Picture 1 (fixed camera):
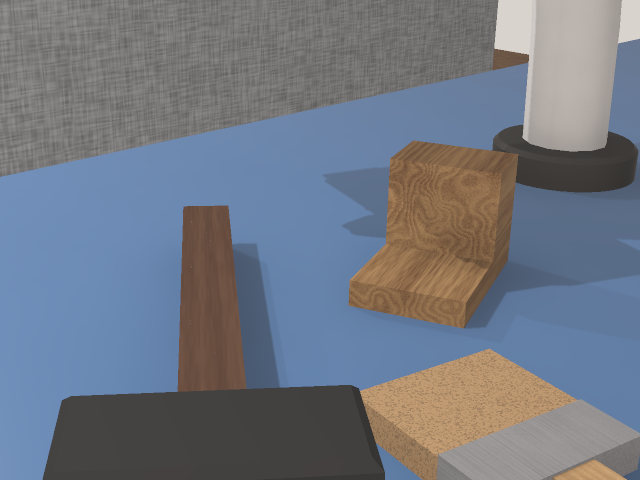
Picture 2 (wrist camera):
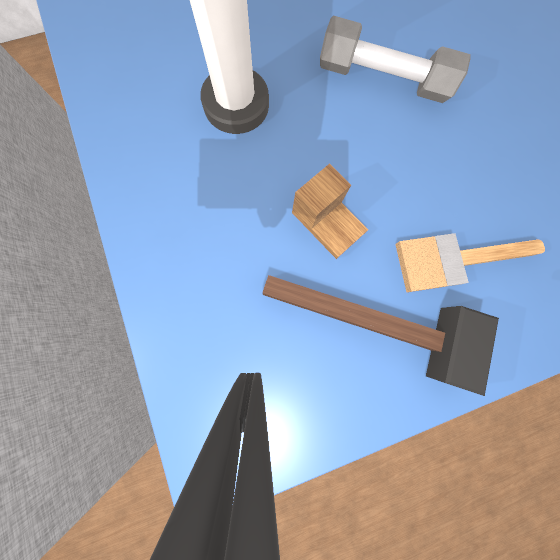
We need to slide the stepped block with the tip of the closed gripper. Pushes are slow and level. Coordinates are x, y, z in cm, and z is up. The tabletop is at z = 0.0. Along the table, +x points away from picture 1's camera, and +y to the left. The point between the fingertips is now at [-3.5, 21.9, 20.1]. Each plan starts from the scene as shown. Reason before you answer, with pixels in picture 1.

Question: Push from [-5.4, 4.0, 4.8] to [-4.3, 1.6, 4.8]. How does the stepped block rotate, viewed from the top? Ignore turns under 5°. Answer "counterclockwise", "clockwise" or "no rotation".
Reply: Center of mass: [444, 227]
Path: [458, 192] to [507, 184]
Looking along the push, its line passes 2.2 cm right of the center of mass.
Pushing on the right turns it counterclockwise.
Answer: counterclockwise

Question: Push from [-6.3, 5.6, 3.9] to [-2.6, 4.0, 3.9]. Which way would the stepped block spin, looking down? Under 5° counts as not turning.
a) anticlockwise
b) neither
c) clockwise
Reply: Center of mass: [444, 227]
Path: [422, 217] to [448, 191]
Looking along the push, its line passes 0.1 cm left of the center of mass.
That leaves almost no lever to turn it.
Answer: b

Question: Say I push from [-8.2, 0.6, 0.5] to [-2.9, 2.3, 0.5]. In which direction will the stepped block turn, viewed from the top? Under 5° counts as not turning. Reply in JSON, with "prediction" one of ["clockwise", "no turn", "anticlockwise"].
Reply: Center of mass: [444, 227]
Path: [539, 309] to [480, 260]
Looking along the push, its line passes 1.8 cm right of the center of mass.
Pushing on the right turns it counterclockwise.
Answer: {"prediction": "anticlockwise"}

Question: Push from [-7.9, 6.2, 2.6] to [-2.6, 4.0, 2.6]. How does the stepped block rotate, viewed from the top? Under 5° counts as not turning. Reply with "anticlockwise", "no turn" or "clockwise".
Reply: Center of mass: [444, 227]
Path: [411, 257] to [447, 216]
The line of the push goes through the center of mass.
That leaves almost no lever to turn it.
Answer: no turn
